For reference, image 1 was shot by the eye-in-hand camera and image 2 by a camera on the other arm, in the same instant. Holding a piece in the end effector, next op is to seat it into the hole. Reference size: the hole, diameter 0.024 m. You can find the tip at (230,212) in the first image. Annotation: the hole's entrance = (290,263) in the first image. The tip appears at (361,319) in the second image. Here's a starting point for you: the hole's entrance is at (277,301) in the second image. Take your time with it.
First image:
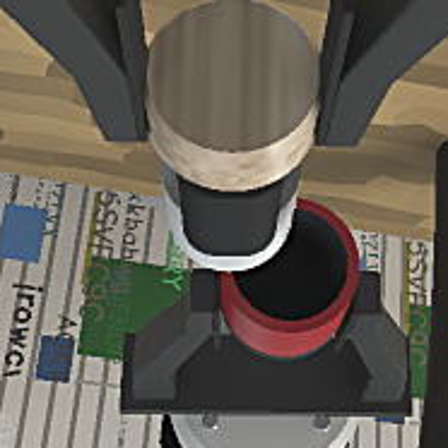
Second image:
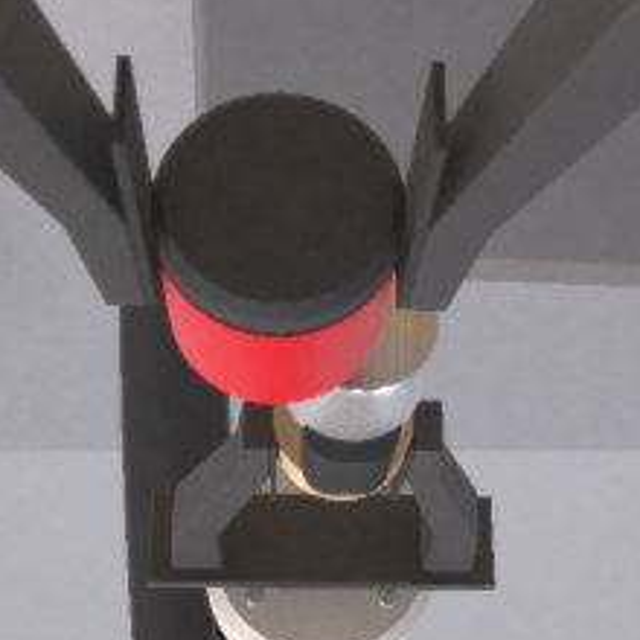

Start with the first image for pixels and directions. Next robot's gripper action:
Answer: Shift the piece 13.0 mm right and 3.4 mm toward the camera. Then guide it straight in.
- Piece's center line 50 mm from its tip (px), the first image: (232,106)
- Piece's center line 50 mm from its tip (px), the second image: (343,418)
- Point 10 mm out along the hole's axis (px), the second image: (276,328)
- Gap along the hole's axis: 17.9 mm
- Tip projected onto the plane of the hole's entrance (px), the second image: (370,270)
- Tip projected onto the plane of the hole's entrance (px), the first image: (229,239)
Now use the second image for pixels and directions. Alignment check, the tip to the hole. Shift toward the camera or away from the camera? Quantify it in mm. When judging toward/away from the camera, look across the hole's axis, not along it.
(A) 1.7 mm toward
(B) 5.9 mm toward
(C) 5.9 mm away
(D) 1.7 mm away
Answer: B
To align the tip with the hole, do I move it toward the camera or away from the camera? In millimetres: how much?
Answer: Toward, 5.9 mm
